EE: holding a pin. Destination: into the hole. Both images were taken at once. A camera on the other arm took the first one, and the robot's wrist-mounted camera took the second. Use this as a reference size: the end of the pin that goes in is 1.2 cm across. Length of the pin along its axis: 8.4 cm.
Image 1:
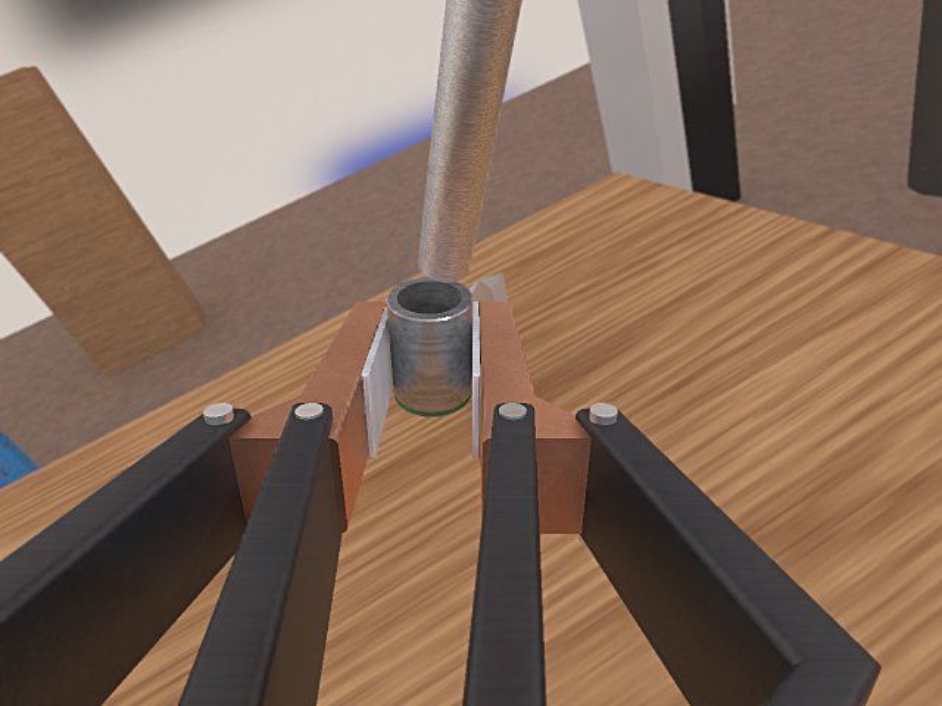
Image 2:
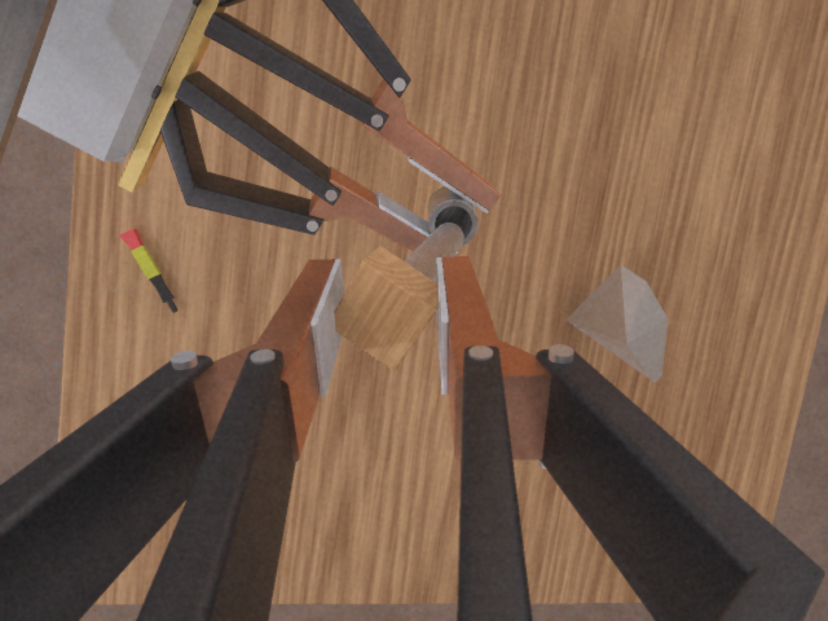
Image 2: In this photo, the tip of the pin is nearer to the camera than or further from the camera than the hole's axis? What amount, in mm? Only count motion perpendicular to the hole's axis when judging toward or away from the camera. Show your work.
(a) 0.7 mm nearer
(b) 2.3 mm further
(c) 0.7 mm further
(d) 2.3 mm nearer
Image 2: tip at [449, 237], hole at [453, 224]
Image 1: tip at [444, 264], hole at [429, 297]
Let g be the gap along the axis, d the offset away from image 2's camera, and s the offset to the right in image 2
s ≈ -2.7 mm
In image 2 it looks 4.5 mm out along the axis: 0.27 g + 0.96 d + 0.02 s = 4.5
In image 1 it looks 7.3 mm out along the axis: 0.87 g + 0.34 d + 0.36 s = 7.3
Solving: g = 8.6 mm, d = 2.3 mm
Final answer: b
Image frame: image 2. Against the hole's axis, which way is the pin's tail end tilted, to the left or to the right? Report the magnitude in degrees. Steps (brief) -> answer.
Tip at [449, 237]
50 mm back along its center line: [414, 277]
If it were straight, that would be at [457, 282]
The difference has a component of 41.3 px to the left
At about 3.15 px/mm, that's 41.3 / 3.15 = 13.1 mm
Its tail end leans asin(13.1 / 50) = 15° that way, so its tip points to the right
Final answer: 15 degrees left
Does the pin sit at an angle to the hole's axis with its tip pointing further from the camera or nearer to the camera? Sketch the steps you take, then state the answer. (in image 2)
Tip at [449, 237]
50 mm back along its center line: [414, 277]
If it were straight, that would be at [457, 282]
The difference has a component of 11.7 px nearer to the camera
At about 2.94 px/mm, that's 11.7 / 2.94 = 4.0 mm
Its tail end leans asin(4.0 / 50) = 5° that way, so its tip points further from the camera
Final answer: further
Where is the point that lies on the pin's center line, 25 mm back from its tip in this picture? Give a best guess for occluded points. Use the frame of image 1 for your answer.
[458, 168]
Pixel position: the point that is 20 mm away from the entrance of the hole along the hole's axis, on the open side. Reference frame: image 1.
[426, 217]
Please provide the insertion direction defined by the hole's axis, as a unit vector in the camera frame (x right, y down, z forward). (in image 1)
[-0.01, 0.82, 0.58]
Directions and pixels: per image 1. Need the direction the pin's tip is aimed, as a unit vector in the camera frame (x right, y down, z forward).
[-0.15, 0.65, 0.75]
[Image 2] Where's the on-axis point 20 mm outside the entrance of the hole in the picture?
[456, 238]
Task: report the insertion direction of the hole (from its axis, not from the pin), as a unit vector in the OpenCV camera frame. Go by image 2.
[0.01, -0.41, 0.91]
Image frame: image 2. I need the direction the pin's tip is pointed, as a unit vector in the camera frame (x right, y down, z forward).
[0.28, -0.38, 0.88]
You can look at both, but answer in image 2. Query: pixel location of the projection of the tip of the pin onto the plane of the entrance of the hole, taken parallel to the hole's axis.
[448, 231]
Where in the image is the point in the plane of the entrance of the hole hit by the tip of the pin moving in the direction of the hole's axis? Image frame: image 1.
[444, 297]
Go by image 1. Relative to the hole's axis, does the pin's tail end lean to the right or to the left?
right
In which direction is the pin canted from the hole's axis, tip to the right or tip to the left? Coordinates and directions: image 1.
left
